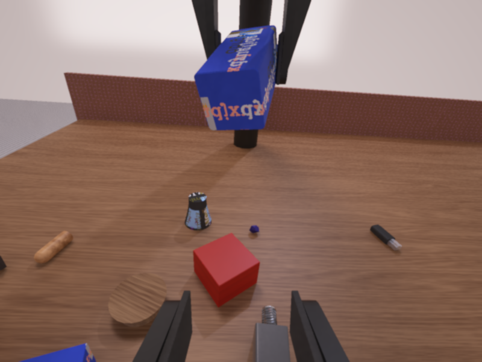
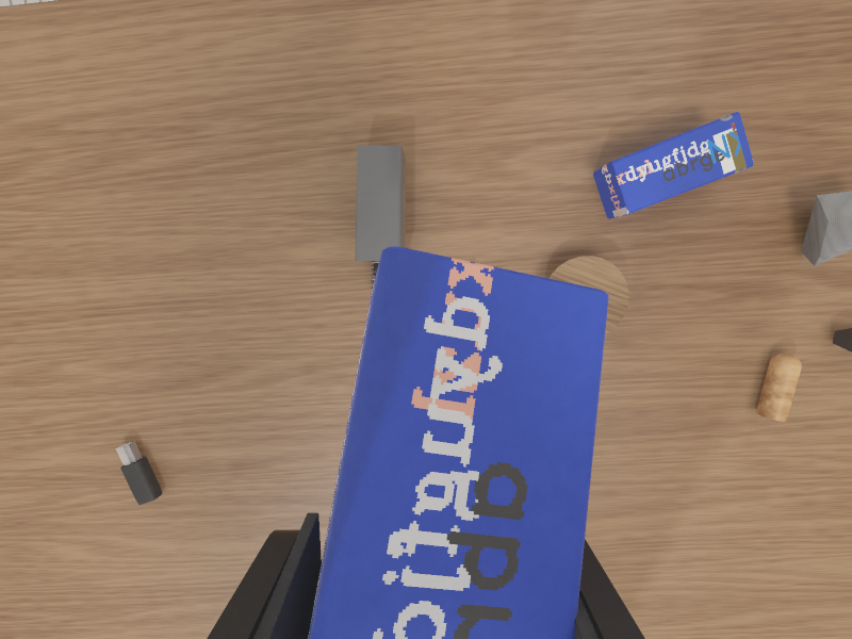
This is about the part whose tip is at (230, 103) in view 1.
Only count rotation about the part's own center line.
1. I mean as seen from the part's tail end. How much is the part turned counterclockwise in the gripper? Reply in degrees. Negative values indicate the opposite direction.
-10.2
